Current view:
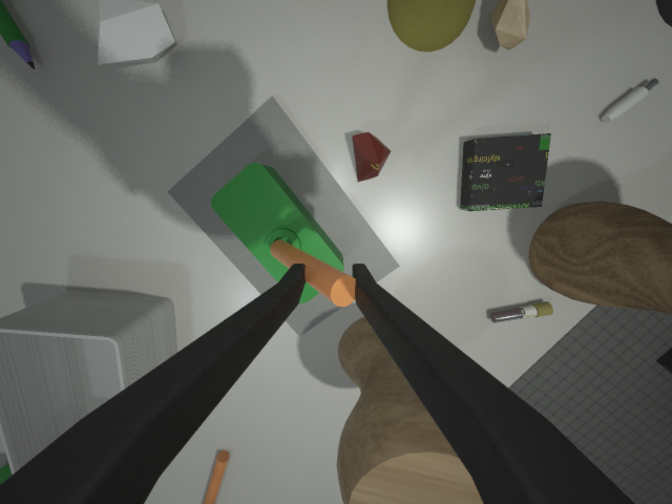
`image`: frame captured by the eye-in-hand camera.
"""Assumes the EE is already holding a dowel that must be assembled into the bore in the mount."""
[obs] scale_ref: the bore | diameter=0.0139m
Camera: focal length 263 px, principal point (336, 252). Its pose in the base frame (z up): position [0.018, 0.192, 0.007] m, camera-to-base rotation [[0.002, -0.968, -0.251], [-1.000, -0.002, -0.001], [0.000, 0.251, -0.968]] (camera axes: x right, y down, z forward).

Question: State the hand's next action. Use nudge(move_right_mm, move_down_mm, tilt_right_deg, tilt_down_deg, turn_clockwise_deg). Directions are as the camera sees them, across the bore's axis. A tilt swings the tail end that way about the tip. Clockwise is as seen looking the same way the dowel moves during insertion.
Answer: nudge(0.0, 0.3, -29, 1, 0)
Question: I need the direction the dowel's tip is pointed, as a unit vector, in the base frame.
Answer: [-0.02, 0.48, -0.87]
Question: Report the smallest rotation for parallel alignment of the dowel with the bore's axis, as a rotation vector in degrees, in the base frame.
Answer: [-29, -1, 0]
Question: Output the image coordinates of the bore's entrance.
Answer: (282, 246)
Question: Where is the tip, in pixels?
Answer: (279, 249)
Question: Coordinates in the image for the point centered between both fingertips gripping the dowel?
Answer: (328, 273)
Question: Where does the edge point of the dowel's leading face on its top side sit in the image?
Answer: (279, 240)
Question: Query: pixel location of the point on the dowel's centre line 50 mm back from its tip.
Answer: (310, 269)
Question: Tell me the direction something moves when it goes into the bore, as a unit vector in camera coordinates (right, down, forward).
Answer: [0.00, -0.25, 0.97]
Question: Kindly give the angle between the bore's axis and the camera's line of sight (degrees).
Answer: 18°
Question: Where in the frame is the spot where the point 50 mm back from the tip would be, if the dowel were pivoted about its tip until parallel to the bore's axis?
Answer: (257, 275)
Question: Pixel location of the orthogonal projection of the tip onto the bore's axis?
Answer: (279, 249)
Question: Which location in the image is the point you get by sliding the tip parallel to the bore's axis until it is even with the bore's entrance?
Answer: (282, 246)
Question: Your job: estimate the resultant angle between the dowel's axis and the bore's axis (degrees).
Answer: 29°
